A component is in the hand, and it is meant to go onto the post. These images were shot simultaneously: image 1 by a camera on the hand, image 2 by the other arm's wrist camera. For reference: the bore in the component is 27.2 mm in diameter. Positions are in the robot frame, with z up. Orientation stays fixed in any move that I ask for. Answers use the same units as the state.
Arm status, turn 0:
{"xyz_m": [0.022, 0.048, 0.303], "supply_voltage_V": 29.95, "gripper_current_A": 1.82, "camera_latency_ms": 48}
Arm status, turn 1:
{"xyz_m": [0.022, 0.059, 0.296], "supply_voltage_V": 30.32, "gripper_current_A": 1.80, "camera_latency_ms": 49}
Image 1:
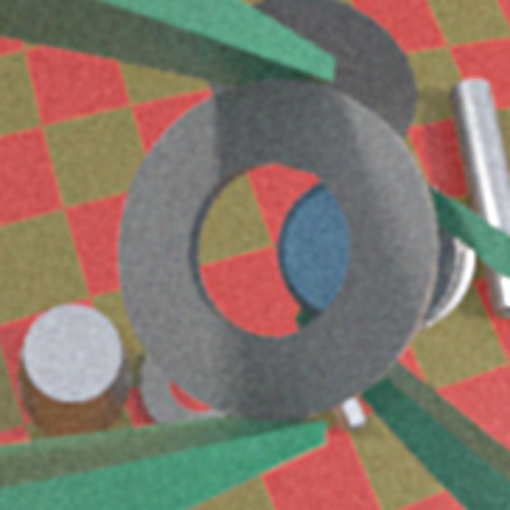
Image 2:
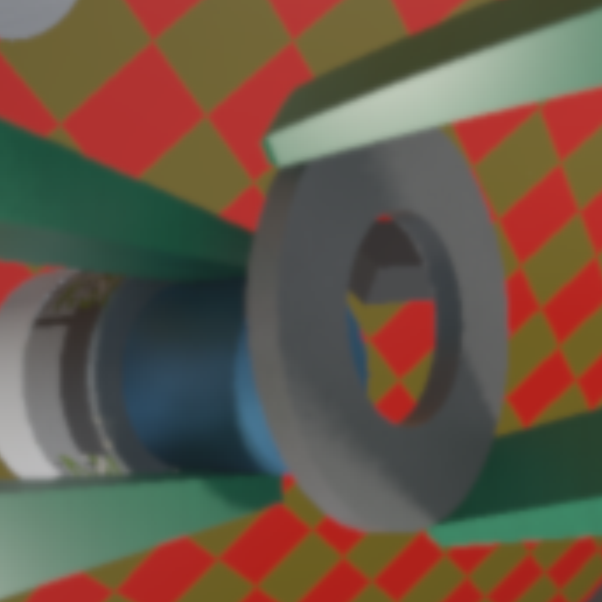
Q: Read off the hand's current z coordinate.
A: 0.296 m
